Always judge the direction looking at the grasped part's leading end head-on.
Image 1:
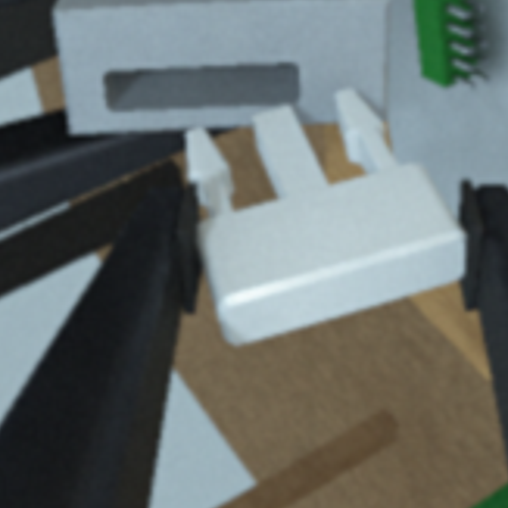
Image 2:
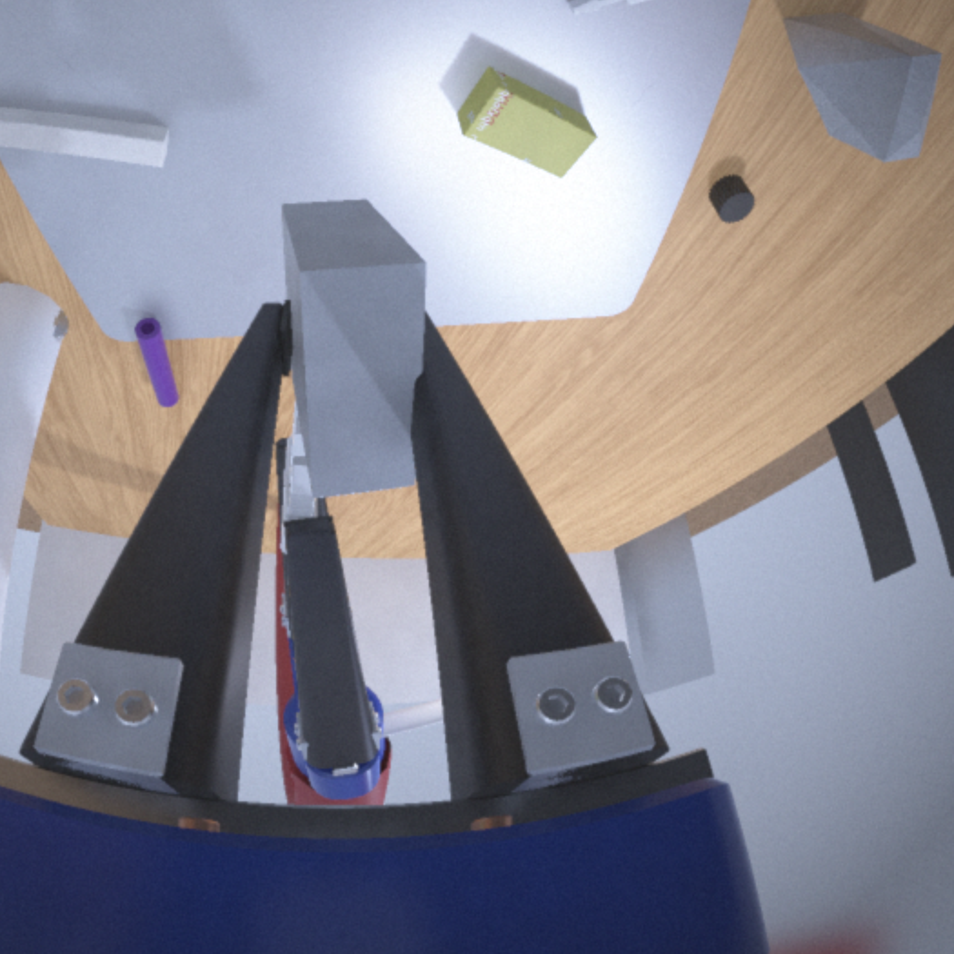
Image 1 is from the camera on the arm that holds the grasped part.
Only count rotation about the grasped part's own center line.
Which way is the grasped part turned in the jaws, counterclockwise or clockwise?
clockwise
